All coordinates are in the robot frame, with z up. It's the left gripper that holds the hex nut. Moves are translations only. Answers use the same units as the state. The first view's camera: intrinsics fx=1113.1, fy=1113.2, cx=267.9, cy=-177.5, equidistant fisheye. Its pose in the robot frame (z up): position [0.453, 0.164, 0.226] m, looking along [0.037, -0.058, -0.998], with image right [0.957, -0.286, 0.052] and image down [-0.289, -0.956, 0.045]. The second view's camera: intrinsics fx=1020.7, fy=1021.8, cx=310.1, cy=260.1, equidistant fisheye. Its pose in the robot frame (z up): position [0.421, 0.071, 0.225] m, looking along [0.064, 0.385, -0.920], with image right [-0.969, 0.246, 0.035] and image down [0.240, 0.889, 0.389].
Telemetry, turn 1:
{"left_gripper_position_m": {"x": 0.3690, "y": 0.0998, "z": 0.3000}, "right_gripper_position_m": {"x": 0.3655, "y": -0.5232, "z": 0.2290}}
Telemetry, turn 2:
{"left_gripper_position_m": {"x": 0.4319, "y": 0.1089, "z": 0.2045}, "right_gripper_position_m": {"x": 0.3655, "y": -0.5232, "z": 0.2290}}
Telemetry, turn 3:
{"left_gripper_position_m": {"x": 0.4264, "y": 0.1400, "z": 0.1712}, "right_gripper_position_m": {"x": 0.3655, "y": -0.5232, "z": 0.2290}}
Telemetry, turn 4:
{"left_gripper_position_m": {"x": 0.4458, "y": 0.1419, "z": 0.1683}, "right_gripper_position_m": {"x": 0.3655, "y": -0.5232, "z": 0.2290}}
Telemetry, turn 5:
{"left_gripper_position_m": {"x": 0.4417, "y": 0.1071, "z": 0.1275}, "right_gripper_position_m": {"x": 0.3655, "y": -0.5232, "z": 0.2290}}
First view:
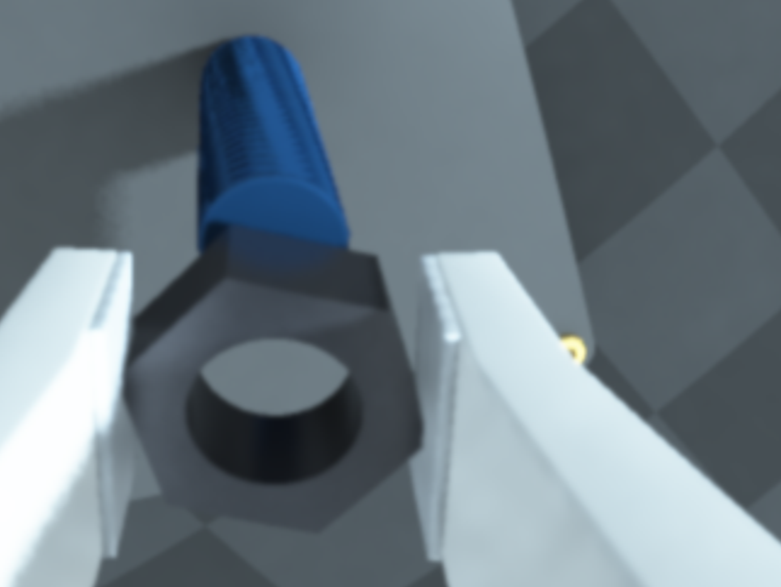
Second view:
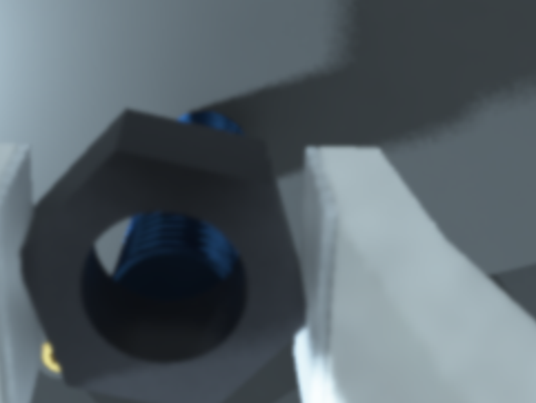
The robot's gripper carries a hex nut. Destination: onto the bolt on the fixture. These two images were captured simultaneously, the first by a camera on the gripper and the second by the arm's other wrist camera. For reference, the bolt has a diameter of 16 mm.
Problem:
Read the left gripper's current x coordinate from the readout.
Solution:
0.4417 m

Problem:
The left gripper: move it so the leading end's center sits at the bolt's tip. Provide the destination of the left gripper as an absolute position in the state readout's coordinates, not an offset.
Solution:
{"x": 0.4448, "y": 0.1173, "z": 0.1247}
